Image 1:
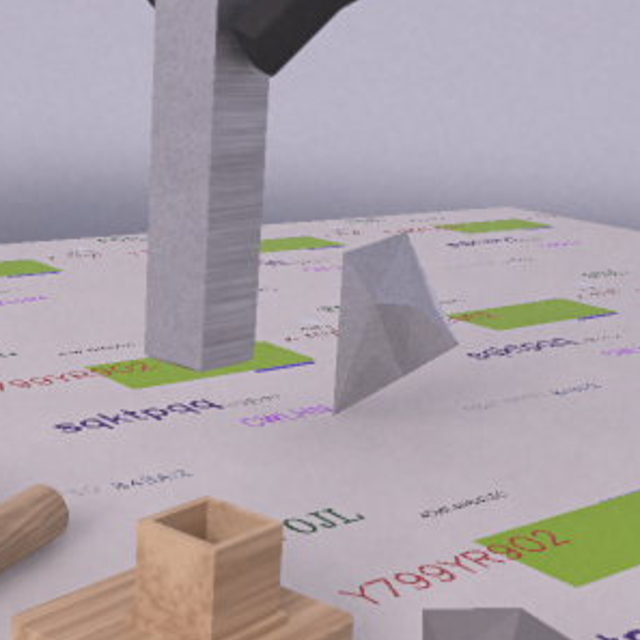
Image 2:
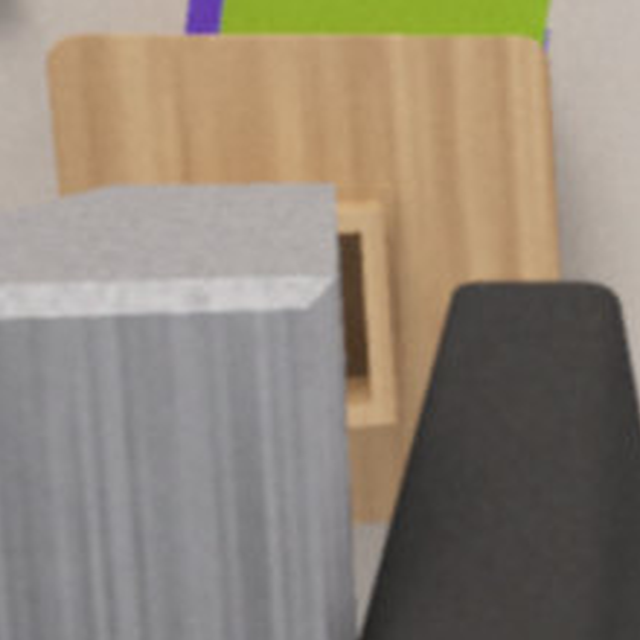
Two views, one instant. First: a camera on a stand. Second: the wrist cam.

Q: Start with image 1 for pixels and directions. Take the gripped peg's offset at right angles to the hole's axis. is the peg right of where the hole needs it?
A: no

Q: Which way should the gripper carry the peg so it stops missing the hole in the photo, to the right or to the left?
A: It should carry it to the right.

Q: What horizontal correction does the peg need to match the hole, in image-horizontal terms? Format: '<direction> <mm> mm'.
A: right 4.6 mm

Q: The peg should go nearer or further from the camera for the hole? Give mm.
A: Further, 7.3 mm.

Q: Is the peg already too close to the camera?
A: Yes

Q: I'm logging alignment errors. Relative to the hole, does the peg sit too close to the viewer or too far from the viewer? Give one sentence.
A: It sits too close to the viewer.
